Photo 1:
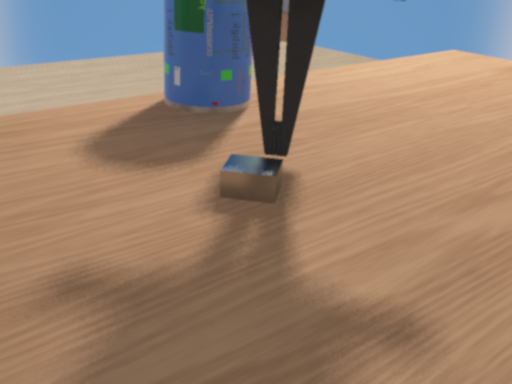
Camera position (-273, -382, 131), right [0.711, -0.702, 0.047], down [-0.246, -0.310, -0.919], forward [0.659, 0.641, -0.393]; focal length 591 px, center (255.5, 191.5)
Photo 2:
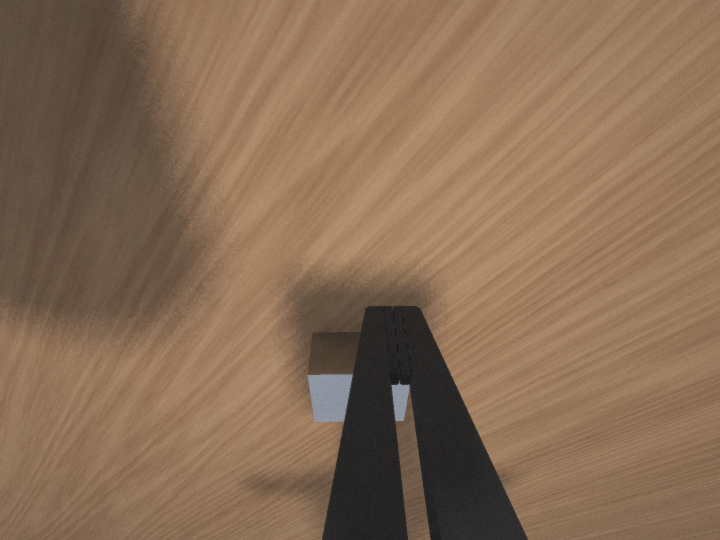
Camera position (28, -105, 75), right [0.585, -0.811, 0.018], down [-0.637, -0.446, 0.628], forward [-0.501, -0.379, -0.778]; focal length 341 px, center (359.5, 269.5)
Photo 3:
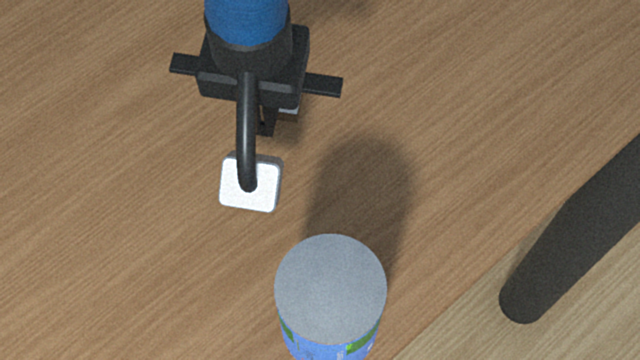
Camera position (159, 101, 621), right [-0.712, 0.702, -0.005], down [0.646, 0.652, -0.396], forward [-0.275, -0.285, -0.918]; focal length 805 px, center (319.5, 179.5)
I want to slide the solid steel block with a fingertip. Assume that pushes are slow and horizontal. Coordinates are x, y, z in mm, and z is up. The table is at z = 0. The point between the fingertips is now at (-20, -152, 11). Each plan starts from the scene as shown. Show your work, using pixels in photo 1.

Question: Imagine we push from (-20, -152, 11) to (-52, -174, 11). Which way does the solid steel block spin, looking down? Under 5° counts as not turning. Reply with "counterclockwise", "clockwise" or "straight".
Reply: Center of mass: (252, 177)
Path: (276, 154) to (266, 177)
Looking along the push, its line passes 8 mm left of the center of mass.
Pushing on the left turns it clockwise.
Answer: clockwise

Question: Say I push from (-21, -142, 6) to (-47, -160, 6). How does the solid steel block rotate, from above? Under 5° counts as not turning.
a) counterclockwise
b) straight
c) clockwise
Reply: Center of mass: (252, 177)
Path: (263, 158) to (254, 176)
The line of the push goes through the center of mass.
That leaves almost no lever to turn it.
Answer: b

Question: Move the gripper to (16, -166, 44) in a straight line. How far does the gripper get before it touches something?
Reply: Path of the gripper's tip: (276, 154) to (336, 98)
Height above the table: 11 mm to 44 mm
Nothing is in the way.
Answer: All the way

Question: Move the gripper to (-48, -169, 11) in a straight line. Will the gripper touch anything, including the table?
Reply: Path of the gripper's tip: (276, 154) to (263, 173)
Height above the table: 11 mm to 11 mm
After 19 mm, a finger hits the solid steel block at (270, 158).
Answer: Yes.

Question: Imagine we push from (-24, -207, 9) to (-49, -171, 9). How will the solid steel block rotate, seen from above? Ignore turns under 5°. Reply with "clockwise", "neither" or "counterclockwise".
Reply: Center of mass: (252, 177)
Path: (343, 186) to (264, 177)
The line of the push goes through the center of mass.
That leaves almost no lever to turn it.
Answer: neither
